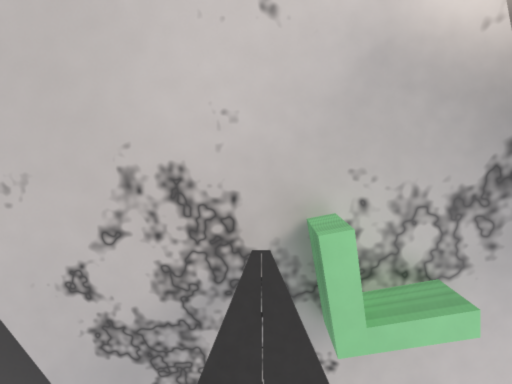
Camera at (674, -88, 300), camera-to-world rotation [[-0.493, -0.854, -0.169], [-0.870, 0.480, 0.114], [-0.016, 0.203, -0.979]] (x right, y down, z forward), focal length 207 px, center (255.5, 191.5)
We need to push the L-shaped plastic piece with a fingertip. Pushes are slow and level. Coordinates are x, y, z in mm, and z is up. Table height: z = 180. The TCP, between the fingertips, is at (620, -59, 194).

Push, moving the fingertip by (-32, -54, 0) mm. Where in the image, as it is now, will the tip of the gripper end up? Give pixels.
(373, 263)

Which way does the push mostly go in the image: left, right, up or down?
right

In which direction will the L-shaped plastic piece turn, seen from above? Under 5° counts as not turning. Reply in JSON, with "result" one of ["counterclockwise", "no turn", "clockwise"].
{"result": "clockwise"}
